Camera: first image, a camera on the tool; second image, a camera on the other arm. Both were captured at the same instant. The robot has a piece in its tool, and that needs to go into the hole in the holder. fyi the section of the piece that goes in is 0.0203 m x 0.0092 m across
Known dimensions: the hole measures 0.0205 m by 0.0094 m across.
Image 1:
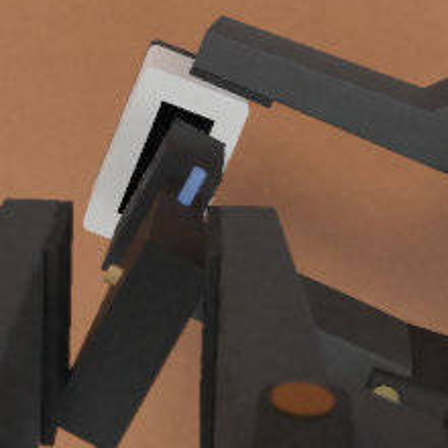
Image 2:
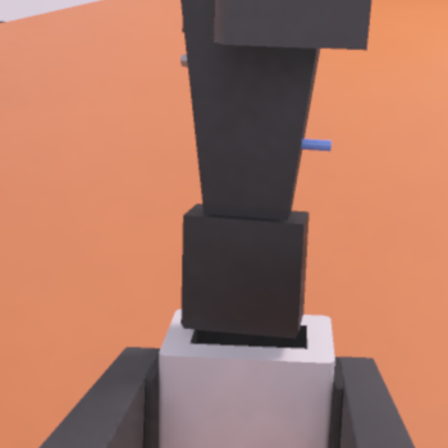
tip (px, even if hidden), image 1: (171, 182)
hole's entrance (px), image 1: (165, 167)
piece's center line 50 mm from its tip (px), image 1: (138, 312)
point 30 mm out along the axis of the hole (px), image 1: (159, 233)
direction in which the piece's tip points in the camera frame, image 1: [0.04, -0.11, 0.99]
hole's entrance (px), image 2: (250, 334)
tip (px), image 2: (243, 323)
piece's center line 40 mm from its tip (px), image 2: (252, 97)
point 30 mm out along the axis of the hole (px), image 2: (257, 172)
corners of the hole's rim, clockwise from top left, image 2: (197, 320), (307, 325), (307, 349), (189, 343)
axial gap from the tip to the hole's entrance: 2.8 mm
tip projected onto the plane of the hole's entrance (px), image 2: (243, 337)
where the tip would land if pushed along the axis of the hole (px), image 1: (171, 176)
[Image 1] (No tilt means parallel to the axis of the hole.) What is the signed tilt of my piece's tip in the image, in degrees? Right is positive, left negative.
3°
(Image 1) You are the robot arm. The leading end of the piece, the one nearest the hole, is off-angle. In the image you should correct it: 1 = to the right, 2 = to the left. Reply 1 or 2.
2
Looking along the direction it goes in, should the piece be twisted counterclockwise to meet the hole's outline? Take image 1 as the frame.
Yes.
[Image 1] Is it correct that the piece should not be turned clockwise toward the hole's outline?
Yes
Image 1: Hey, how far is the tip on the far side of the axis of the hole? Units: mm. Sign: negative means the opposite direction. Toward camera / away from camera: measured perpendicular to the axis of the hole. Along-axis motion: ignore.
1.6
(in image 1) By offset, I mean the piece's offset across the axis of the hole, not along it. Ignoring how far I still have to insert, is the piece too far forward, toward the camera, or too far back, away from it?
It's too far back.
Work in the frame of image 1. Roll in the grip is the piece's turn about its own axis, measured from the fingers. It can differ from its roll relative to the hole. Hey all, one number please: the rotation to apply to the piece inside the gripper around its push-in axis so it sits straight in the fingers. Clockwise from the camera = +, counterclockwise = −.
-26°
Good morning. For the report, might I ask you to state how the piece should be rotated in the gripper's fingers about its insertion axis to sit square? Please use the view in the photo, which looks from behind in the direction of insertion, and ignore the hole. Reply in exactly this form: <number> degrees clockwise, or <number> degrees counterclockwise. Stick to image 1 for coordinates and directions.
26 degrees counterclockwise
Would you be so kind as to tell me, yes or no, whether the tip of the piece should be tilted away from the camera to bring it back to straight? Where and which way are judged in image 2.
Yes
